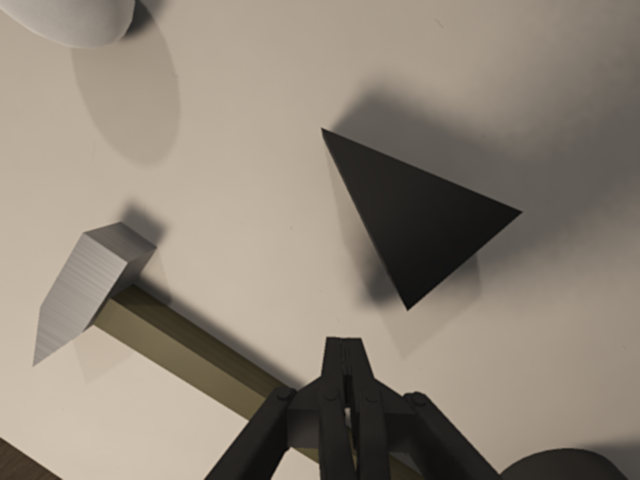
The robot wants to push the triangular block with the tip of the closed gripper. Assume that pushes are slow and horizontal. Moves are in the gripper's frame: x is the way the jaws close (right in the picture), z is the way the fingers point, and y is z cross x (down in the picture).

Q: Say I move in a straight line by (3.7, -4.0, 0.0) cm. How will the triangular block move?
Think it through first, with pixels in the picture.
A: The push goes from (342, 352) to (439, 273).
In the picture, it goes mostly right.
The center of mass is at (404, 213). Projected to the push's height, it's at (413, 219).
The push's line passes below the center of mass.
Pushing right, below the center of mass, turns it counterclockwise.
Answer: It slides, and turns counterclockwise by about 30° (seen from above).

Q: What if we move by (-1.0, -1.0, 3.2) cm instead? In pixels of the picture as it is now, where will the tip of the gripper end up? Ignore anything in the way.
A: (322, 296)

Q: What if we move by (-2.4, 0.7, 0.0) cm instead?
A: (289, 363)

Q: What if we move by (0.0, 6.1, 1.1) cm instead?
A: (336, 429)
